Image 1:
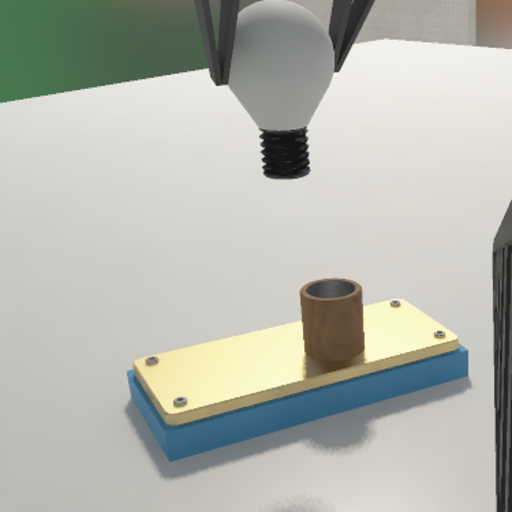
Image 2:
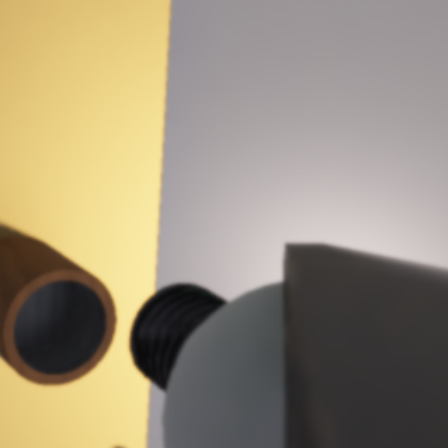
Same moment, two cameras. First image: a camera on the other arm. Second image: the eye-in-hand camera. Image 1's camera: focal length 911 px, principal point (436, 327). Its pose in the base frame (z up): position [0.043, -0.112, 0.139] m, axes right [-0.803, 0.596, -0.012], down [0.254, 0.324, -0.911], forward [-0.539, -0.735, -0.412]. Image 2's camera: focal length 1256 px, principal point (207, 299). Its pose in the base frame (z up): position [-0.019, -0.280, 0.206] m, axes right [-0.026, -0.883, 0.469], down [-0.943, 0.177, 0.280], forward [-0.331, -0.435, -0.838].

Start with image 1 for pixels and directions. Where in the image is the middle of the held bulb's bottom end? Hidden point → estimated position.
(286, 173)
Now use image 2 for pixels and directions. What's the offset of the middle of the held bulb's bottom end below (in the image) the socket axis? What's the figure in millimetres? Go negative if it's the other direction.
-11.3
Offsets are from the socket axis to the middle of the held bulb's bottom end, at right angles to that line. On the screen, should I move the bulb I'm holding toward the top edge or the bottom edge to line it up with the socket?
bottom
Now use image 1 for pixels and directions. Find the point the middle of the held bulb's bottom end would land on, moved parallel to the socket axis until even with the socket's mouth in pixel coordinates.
(296, 296)
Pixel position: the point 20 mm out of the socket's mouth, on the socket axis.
(326, 227)
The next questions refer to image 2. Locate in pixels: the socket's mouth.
(60, 327)
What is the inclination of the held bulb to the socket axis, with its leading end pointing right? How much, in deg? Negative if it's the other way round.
1
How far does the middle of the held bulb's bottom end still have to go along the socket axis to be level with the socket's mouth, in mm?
38.2 mm
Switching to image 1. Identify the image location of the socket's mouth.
(330, 288)
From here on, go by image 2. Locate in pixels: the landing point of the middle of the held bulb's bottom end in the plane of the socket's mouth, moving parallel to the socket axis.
(63, 256)
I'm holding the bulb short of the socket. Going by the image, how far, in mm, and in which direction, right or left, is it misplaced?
0.9 mm, right
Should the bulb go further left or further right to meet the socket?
left
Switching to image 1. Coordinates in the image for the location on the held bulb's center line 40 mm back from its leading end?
(275, 28)
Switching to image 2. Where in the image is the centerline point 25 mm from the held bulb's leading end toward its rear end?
(276, 402)
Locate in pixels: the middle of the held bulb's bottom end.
(176, 332)
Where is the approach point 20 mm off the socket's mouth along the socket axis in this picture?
(113, 370)
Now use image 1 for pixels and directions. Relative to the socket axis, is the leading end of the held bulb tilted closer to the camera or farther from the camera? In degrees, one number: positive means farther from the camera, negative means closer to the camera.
1
